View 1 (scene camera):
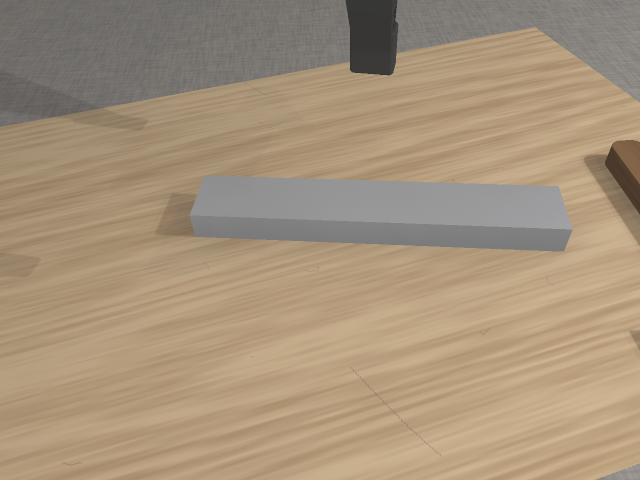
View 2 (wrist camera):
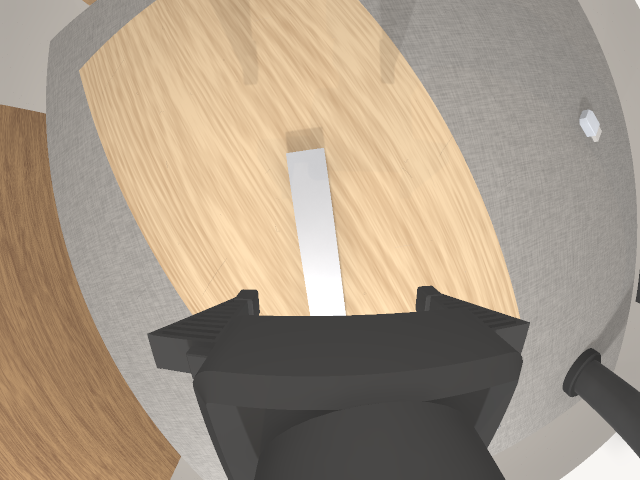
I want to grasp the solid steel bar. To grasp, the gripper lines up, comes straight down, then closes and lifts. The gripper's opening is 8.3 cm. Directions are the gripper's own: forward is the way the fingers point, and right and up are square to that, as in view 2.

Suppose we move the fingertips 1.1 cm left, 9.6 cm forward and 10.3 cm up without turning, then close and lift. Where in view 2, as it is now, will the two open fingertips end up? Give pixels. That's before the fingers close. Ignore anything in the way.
(267, 138) and (366, 137)

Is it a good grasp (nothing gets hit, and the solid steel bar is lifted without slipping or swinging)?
No

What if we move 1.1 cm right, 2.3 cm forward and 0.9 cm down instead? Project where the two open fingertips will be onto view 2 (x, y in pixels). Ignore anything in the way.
(285, 301) and (418, 297)

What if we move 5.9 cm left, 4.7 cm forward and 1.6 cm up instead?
(192, 252) and (307, 252)
